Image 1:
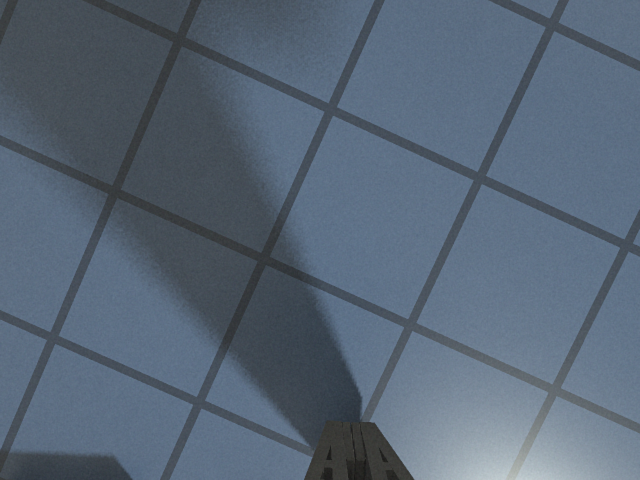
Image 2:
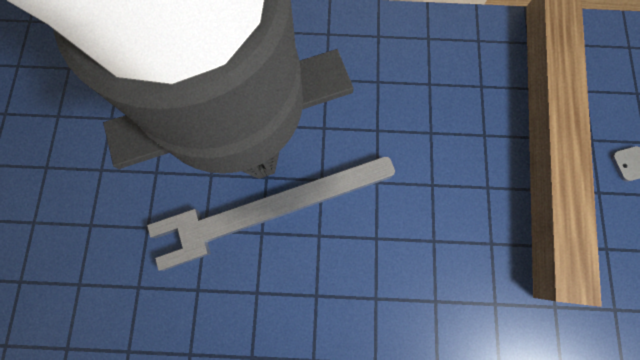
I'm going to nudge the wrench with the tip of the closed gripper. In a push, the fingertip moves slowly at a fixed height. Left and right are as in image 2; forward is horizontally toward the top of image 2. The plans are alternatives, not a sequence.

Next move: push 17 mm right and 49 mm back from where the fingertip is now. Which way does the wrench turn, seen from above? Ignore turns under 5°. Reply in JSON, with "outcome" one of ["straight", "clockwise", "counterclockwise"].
{"outcome": "clockwise"}

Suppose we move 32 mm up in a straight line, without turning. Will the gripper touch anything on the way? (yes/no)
no

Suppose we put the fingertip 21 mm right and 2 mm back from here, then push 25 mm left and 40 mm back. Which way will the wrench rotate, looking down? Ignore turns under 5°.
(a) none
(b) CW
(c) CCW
a
